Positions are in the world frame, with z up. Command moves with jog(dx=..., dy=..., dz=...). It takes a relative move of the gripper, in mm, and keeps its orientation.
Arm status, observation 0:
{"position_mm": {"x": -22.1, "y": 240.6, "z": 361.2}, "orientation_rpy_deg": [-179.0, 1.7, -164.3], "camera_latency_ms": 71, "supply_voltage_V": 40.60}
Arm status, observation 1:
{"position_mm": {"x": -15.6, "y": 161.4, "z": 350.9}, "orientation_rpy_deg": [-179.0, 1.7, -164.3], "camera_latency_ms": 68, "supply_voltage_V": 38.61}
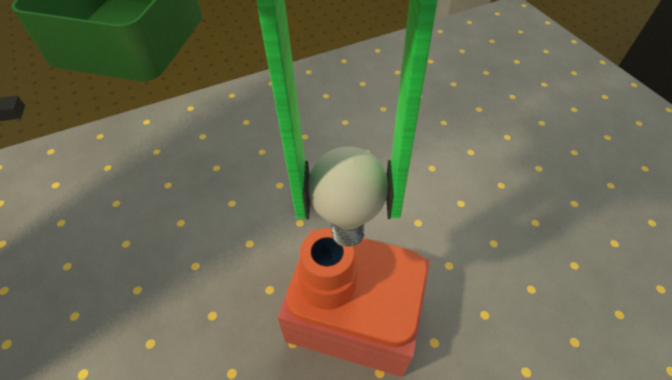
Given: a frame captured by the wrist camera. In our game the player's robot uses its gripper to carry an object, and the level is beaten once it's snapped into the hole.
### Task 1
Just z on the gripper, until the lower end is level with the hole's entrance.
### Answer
jog(dx=0.0, dy=0.0, dz=-18.5)

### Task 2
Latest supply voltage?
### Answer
38.61 V

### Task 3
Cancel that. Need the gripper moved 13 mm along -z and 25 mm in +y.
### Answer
jog(dx=0.0, dy=25.0, dz=-13.0)
